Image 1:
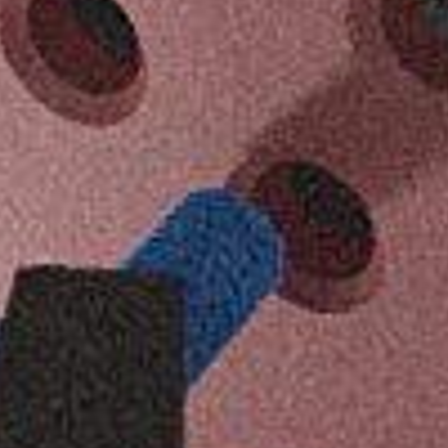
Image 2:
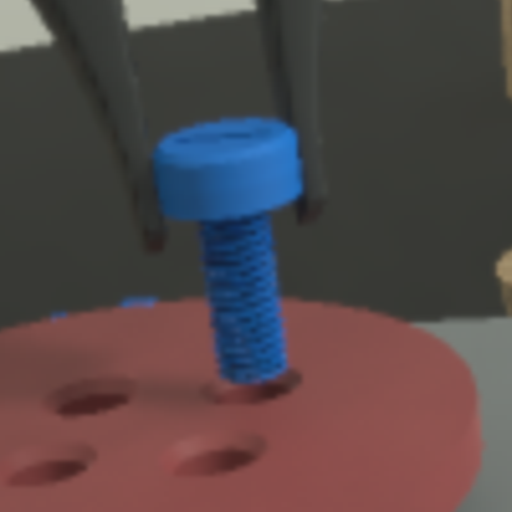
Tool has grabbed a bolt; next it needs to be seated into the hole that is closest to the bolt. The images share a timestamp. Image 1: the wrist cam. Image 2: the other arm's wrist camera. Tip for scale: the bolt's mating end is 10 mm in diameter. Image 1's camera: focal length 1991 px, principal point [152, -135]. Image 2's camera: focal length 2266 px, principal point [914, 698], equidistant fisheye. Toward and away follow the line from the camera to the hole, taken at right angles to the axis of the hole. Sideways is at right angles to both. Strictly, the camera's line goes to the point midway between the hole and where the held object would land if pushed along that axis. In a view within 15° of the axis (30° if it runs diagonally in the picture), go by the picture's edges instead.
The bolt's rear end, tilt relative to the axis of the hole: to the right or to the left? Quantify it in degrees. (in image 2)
0.0 degrees

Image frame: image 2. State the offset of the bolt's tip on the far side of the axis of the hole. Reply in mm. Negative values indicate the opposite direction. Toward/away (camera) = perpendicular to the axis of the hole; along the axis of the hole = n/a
-4

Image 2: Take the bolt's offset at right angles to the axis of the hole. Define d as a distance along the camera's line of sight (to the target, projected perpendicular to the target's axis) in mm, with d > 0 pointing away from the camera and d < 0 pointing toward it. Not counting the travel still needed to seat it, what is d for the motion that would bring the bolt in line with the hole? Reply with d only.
4
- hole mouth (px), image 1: [301, 234]
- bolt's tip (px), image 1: [231, 239]
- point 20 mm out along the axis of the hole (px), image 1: [168, 390]
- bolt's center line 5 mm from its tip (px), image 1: [198, 276]
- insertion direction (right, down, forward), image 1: [0.52, -0.40, 0.75]
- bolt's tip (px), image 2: [253, 370]
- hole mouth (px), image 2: [250, 385]
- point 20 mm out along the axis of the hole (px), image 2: [231, 247]
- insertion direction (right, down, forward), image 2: [0.02, 0.87, 0.50]
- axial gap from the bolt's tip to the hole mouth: 4 mm
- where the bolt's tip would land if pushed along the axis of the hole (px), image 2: [256, 395]
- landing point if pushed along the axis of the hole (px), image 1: [253, 215]
